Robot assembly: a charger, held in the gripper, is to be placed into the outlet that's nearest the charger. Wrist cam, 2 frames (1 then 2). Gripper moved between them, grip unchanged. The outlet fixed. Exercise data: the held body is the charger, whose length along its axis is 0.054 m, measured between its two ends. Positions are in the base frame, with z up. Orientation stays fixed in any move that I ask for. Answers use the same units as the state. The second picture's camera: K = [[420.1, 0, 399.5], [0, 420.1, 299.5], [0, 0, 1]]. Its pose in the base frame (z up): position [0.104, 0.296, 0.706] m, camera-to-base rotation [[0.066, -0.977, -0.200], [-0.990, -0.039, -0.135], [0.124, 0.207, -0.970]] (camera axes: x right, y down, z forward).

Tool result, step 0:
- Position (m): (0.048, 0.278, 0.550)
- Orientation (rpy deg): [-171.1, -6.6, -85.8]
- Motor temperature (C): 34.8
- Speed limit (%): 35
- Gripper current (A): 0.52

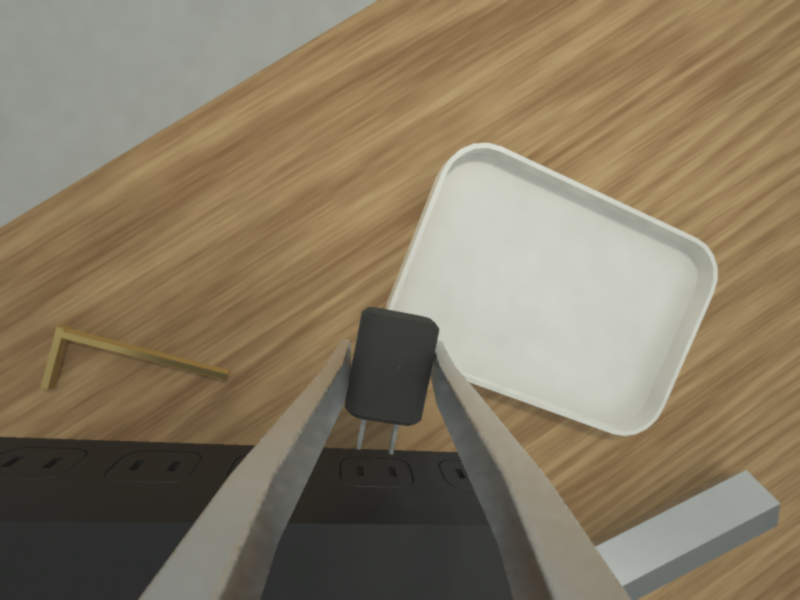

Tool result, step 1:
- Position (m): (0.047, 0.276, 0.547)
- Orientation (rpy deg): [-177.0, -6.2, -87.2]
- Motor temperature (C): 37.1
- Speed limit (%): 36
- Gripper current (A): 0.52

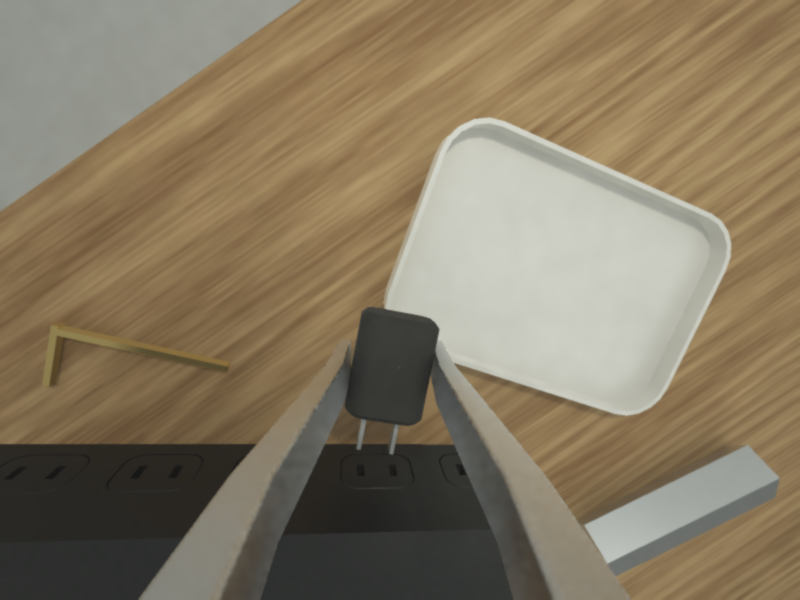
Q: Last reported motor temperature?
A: 37.1 C
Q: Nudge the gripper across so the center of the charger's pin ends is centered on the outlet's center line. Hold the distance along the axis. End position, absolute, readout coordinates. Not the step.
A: (0.047, 0.275, 0.548)
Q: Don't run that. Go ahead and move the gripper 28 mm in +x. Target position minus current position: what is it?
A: (0.028, 0.000, 0.000)
